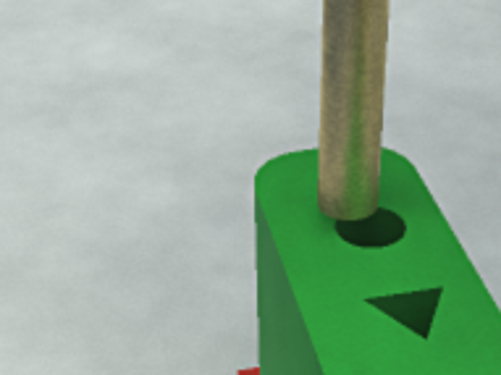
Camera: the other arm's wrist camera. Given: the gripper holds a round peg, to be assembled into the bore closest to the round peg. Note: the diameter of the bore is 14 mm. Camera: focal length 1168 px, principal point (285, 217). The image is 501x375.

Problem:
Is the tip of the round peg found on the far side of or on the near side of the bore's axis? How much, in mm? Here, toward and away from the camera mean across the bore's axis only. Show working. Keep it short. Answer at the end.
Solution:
Bottom at (347, 203), bore at (370, 226)
Gap along the axis ≈ 3.7 mm
Pushed straight in, it lands at (347, 218)
Its miss has a component of 7.0 px to the far side
Scale that way ≈ 2.95 px/mm
Offset = 7.0 / 2.95 = 2.4 mm
Answer: Far side, 2.4 mm

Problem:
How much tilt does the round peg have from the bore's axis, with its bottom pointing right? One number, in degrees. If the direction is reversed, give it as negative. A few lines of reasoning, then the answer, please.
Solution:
Bottom at (347, 203)
30 mm back along its center line: (353, 63)
If it were straight, that would be at (351, 67)
The difference has a component of 1.9 px right
At about 5.52 px/mm, that's 1.9 / 5.52 = 0.3 mm
Its back end leans asin(0.3 / 30) = 1° that way, so its bottom points left
Answer: -1

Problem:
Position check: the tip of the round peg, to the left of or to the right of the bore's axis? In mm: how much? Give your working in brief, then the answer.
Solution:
Bottom at (347, 203), bore at (370, 226)
Gap along the axis ≈ 3.7 mm
Pushed straight in, it lands at (347, 218)
Its miss has a component of 23.5 px left
Scale that way ≈ 5.1 px/mm
Offset = 23.5 / 5.1 = 4.6 mm
Answer: Left, 4.6 mm
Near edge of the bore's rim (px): (370, 248)
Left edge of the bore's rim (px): (334, 225)
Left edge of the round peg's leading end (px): (317, 202)
